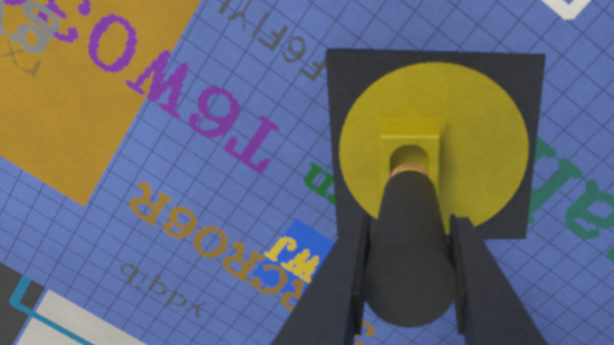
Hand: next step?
It's lined up and straight, so slide it straight in.
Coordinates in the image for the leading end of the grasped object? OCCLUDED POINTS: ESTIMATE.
(409, 185)
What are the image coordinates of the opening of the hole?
(409, 169)
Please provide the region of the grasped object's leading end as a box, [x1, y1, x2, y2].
[391, 163, 428, 207]
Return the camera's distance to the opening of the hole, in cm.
16.9 cm
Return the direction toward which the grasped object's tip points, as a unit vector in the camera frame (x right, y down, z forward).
[-0.02, -0.42, 0.91]
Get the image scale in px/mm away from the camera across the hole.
2.8
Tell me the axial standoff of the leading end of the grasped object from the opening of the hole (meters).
0.011 m
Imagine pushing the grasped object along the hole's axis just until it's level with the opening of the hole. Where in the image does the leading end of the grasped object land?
(409, 169)
